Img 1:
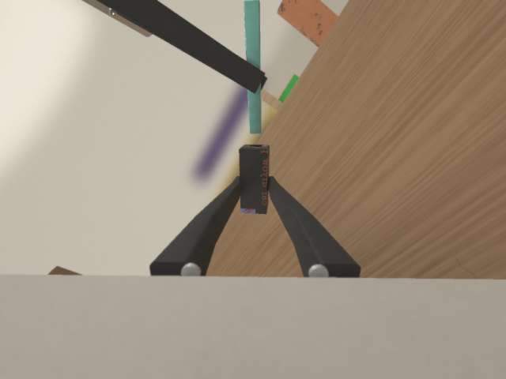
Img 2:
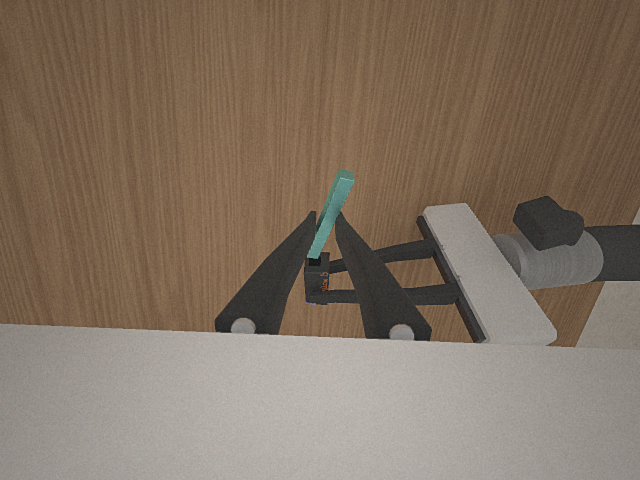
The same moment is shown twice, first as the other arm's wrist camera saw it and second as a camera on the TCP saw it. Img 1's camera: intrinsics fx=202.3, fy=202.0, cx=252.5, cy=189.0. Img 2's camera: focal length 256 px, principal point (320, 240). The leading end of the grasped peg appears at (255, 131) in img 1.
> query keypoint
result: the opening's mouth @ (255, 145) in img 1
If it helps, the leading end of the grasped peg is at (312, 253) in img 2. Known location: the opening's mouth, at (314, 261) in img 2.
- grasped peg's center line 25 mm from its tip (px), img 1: (254, 97)
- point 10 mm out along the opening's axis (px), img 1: (255, 132)
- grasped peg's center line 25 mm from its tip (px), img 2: (321, 233)
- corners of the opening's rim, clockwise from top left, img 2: (309, 256), (321, 256), (320, 266), (308, 265)
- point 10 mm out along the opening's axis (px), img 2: (314, 253)
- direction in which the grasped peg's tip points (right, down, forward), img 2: [-0.27, 0.62, 0.74]
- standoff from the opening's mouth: 10.8 mm
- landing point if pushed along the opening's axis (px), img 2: (312, 261)
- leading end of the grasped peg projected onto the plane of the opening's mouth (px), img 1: (255, 145)

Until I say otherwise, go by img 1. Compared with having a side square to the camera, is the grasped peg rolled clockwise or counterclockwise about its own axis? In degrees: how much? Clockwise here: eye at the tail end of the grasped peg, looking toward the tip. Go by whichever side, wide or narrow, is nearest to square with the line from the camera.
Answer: Unclear from this view: probably between 24° clockwise and 18° counterclockwise. A closer look or another angle would help.

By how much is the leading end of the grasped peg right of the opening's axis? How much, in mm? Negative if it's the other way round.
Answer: -0.2

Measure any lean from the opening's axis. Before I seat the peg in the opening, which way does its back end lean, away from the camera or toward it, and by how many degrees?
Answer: Toward the camera, by 16 degrees.

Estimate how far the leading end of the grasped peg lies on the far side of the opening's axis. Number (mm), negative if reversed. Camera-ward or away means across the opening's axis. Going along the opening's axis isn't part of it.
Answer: +2.0

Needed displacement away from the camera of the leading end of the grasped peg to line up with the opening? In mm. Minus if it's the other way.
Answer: -2.0

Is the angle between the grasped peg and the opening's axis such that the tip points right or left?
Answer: right

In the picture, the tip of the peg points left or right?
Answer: right

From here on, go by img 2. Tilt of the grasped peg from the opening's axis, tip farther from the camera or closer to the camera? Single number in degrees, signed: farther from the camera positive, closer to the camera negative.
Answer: +1
